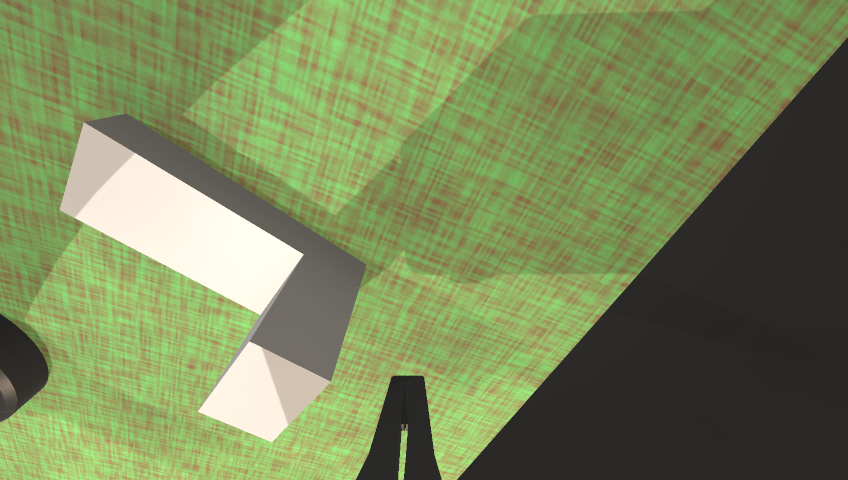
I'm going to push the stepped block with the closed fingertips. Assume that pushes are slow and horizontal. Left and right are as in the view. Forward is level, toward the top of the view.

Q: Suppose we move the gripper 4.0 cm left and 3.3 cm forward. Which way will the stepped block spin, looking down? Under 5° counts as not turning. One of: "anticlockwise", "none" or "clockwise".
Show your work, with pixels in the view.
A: The push goes from (408, 378) to (289, 311).
In the view, it goes mostly left.
The center of mass is at (250, 276). Projected to the push's height, it's at (224, 309).
The push's line passes above the center of mass.
Pushing left, above the center of mass, turns it counterclockwise.
Answer: anticlockwise
